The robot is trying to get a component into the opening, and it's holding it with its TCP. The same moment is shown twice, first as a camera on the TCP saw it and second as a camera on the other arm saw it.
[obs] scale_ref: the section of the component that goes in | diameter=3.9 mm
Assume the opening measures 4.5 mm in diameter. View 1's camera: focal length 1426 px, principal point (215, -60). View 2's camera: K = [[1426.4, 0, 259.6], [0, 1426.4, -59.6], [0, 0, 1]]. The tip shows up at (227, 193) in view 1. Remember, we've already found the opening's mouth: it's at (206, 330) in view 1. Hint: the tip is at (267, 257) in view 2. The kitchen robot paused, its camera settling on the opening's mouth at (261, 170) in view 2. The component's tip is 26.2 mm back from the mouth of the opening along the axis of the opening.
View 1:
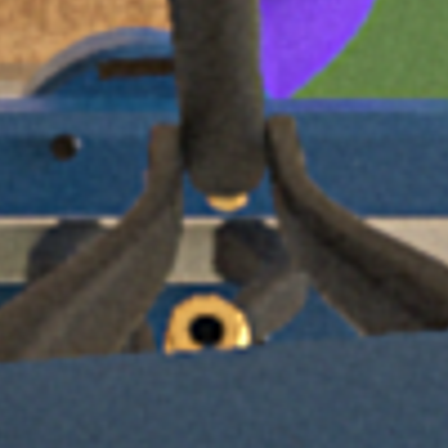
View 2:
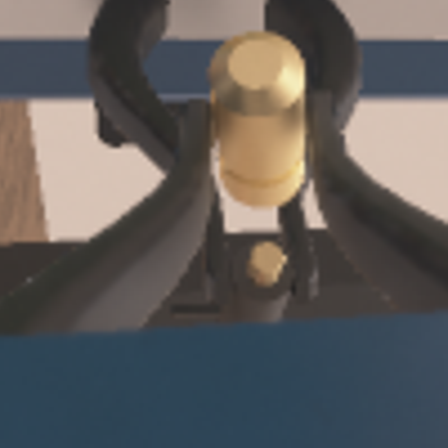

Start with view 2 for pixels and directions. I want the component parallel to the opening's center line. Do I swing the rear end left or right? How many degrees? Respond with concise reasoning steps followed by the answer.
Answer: Tip at (267, 257)
20 mm back along its center line: (251, 309)
If it were straight, that would be at (270, 310)
The difference has a component of 18.9 px left
At about 7.58 px/mm, that's 18.9 / 7.58 = 2.5 mm
Its rear end leans asin(2.5 / 20) = 7° that way, so its tip points right
=> 7° right
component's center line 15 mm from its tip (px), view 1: (220, 99)
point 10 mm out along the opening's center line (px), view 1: (213, 282)
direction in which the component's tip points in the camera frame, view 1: [0.05, 0.69, 0.72]
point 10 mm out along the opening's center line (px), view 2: (263, 206)
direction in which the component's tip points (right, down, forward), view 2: [0.10, -0.53, -0.84]
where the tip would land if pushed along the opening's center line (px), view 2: (262, 170)
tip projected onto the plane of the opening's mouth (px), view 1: (207, 330)
